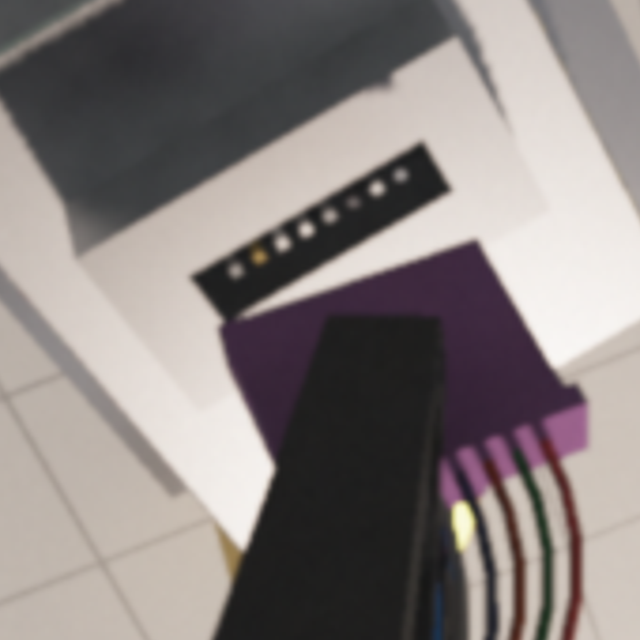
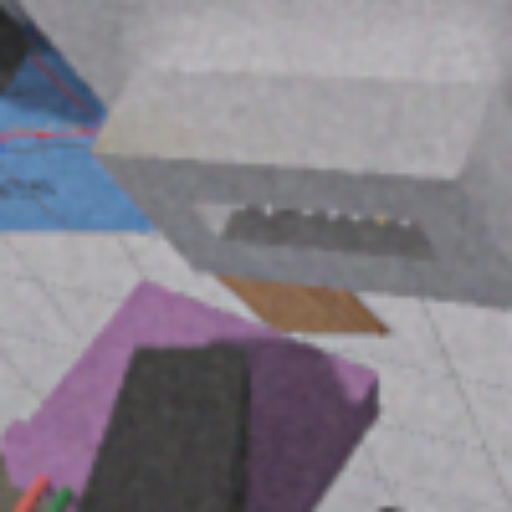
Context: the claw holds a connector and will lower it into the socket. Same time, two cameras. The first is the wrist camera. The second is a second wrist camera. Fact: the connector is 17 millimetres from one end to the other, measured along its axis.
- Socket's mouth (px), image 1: (322, 233)
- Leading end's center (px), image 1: (351, 299)
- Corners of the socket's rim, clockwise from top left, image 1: (187, 276), (423, 138), (455, 191), (224, 325)
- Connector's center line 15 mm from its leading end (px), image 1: (434, 457)
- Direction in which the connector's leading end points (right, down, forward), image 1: [-0.43, -0.74, 0.52]
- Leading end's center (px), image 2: (261, 342)
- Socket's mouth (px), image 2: (311, 230)
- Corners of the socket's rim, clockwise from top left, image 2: (186, 200), (414, 221), (443, 262), (218, 239)
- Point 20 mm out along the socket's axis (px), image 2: (203, 475)
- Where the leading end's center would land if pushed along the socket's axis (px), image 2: (311, 231)
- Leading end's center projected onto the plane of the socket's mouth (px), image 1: (322, 231)
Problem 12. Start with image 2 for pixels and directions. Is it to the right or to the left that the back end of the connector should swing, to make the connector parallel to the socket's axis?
Right
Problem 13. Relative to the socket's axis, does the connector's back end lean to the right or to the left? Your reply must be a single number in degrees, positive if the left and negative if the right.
11
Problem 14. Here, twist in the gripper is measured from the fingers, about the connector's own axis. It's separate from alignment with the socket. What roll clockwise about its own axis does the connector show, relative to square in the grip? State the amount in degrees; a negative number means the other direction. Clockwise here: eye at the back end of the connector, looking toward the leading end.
0
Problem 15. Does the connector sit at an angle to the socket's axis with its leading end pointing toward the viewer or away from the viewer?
Away
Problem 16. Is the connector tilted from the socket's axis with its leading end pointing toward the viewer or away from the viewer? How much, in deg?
Away, 12°
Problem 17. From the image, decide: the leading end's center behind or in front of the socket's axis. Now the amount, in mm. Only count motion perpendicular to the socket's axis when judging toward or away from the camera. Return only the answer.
0 mm
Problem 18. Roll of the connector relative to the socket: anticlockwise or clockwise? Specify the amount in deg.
Clockwise, 18°
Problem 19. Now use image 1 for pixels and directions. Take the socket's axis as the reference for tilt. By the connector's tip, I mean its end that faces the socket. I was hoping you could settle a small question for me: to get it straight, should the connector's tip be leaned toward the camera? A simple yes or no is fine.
No
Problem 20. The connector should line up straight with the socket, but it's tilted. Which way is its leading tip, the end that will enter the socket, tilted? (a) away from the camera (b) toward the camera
b
